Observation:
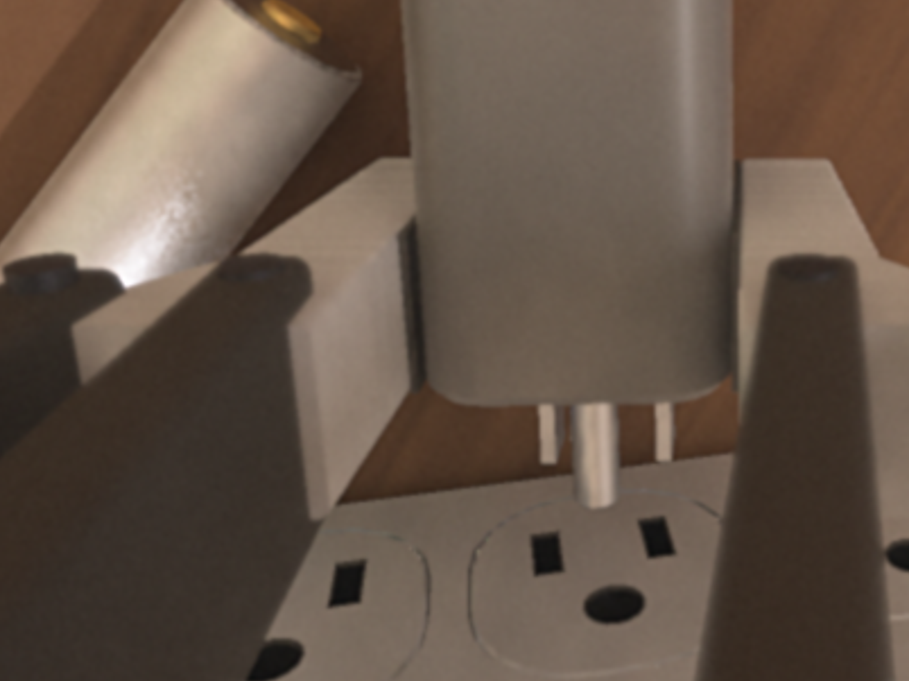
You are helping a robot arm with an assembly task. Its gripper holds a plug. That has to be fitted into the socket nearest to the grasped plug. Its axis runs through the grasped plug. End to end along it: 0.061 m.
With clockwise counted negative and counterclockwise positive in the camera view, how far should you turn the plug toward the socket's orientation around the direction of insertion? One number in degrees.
+14°

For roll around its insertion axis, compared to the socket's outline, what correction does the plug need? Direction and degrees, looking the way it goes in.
Counterclockwise 14°

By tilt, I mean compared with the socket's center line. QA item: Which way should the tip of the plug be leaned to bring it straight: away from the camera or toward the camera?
The tip should be leaned 3° away from the camera.

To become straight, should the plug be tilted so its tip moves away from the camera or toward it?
It should be tilted so its tip moves away from the camera.

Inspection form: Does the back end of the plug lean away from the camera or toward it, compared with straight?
The back end leans 3° away from the camera.
